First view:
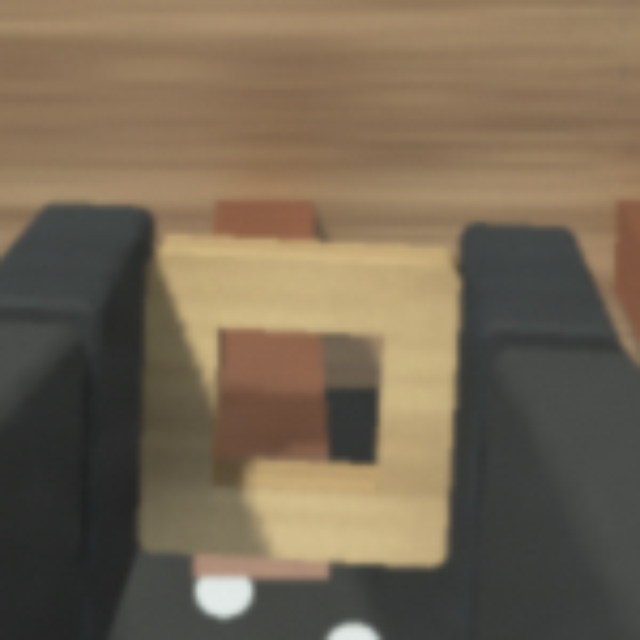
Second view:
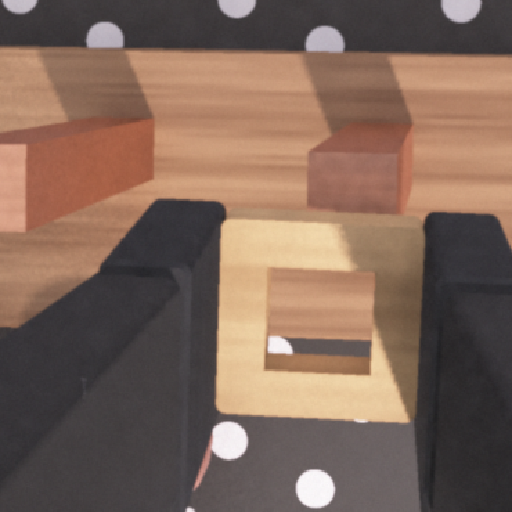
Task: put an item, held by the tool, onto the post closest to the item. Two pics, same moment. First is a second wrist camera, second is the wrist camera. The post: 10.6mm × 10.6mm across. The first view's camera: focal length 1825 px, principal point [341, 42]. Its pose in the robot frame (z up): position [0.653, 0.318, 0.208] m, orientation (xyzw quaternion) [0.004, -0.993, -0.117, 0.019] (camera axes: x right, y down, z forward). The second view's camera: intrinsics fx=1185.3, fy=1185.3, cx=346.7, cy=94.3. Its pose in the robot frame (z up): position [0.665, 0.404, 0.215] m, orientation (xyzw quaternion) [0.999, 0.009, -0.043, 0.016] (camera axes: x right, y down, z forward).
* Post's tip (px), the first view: [260, 516]
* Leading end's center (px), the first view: [301, 385]
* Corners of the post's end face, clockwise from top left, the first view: [192, 454], [328, 454], [327, 577], [193, 578]
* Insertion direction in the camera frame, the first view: [-0.04, -0.23, 0.97]
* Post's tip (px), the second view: [351, 197]
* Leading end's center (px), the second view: [321, 305]
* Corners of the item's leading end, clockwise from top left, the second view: [228, 206], [423, 215], [413, 402], [222, 392]
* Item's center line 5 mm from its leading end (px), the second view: [319, 319]
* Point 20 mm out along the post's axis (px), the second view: [335, 221]
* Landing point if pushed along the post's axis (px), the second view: [324, 300]
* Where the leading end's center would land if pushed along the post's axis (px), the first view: [300, 370]

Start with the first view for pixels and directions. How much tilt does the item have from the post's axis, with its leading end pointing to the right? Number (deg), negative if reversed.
+3.5

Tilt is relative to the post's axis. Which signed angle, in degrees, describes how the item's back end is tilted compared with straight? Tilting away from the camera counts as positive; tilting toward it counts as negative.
-5.8°

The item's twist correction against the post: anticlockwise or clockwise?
The twist correction is anticlockwise.

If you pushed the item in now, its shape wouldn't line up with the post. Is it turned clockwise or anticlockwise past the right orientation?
It's turned clockwise past it.

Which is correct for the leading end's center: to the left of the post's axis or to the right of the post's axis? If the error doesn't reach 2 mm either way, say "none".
Right

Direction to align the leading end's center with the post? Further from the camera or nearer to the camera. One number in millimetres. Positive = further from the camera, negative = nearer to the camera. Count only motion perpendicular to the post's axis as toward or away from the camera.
+12.2

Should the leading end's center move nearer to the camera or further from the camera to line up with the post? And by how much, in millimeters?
Further, 12.2 mm

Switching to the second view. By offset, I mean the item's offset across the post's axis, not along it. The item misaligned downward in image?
Yes

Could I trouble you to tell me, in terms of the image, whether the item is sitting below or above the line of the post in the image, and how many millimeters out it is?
Below, 12.2 mm
